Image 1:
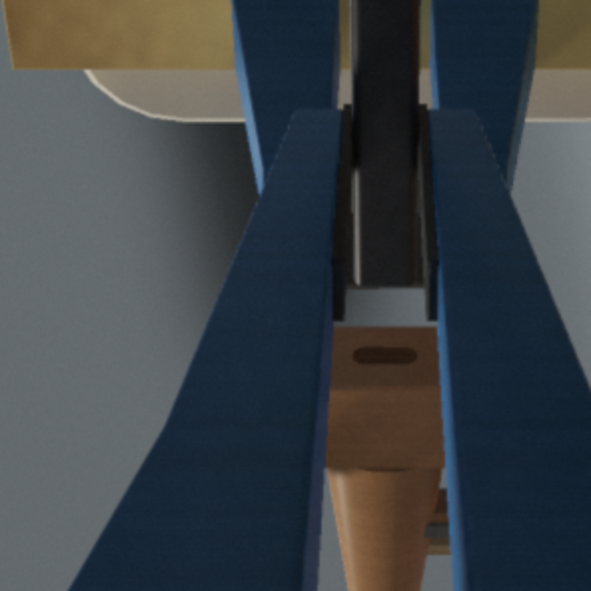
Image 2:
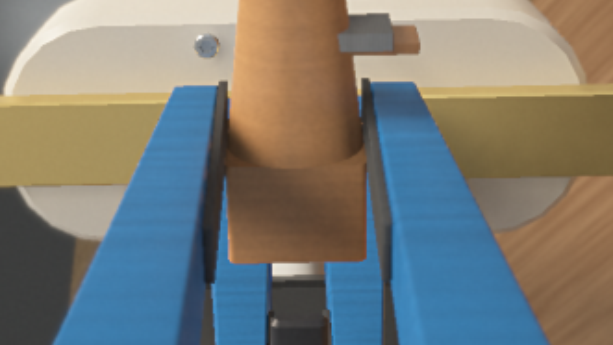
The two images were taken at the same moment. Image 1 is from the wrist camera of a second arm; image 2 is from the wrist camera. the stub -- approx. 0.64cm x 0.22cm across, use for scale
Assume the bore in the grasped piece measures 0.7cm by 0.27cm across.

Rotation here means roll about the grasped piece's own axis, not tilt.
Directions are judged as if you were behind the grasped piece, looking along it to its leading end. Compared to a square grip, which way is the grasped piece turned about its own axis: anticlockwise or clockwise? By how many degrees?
0°
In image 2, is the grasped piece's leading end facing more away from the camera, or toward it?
away
